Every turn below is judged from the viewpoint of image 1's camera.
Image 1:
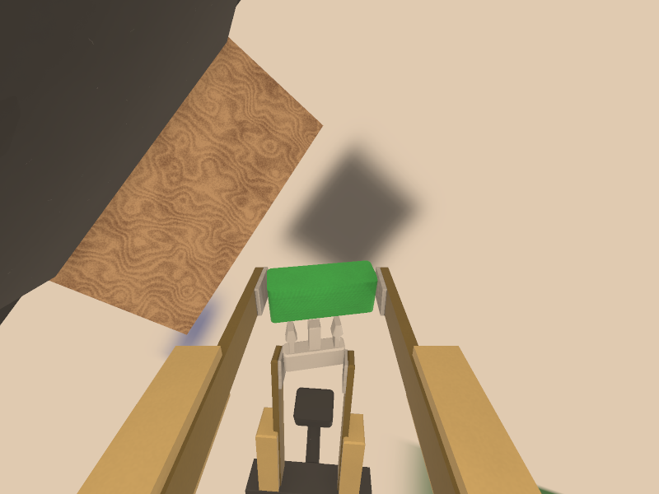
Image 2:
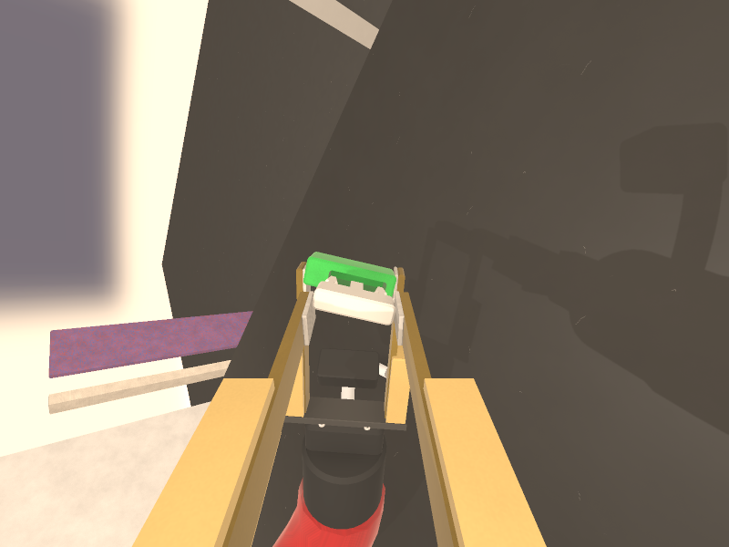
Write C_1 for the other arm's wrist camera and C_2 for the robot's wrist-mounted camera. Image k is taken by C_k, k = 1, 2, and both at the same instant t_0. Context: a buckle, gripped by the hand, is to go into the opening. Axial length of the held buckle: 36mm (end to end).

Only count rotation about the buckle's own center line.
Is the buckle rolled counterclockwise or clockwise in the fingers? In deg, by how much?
counterclockwise, 13°

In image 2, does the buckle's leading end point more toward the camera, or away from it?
away

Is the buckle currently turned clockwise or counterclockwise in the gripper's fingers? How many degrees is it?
counterclockwise, 13°
